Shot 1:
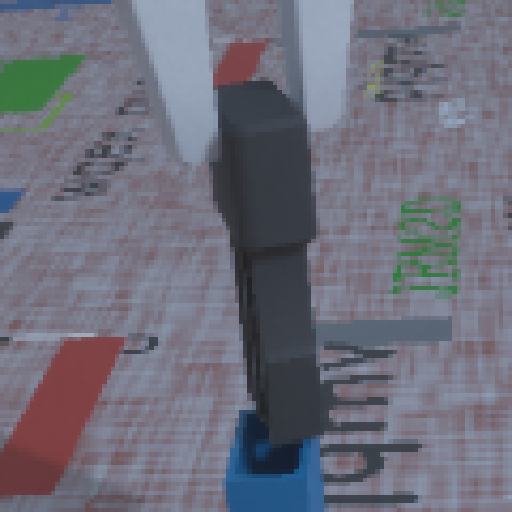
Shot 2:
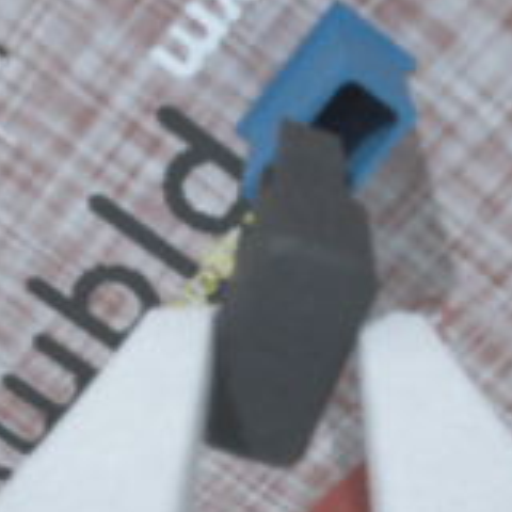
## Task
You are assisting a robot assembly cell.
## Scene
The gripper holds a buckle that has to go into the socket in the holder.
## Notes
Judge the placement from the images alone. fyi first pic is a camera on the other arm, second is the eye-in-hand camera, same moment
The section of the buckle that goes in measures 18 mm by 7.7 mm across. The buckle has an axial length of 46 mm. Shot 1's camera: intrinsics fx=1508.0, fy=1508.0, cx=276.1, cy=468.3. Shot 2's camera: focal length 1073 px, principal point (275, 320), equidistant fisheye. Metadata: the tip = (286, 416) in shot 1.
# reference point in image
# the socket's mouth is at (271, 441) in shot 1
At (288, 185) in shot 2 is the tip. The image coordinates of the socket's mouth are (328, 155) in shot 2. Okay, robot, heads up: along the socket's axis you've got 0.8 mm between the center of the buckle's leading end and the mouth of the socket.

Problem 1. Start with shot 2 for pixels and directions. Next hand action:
Twist the buckle 17° clockwise, as seen from its rear end. Shift the buckle 5 mm right and 4 mm closer to the camera. Then guide it straight in.
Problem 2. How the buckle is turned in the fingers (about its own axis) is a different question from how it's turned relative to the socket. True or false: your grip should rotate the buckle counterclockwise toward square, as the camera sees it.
True
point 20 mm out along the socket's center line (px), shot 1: (256, 311)
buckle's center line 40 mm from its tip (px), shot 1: (256, 146)
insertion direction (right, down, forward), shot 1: [0.10, 0.87, 0.48]
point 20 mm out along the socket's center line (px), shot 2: (332, 212)
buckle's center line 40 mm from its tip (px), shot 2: (283, 332)
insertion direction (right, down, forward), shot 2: [0.02, -0.44, 0.90]
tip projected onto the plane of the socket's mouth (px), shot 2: (289, 183)
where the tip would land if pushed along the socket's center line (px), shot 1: (286, 421)
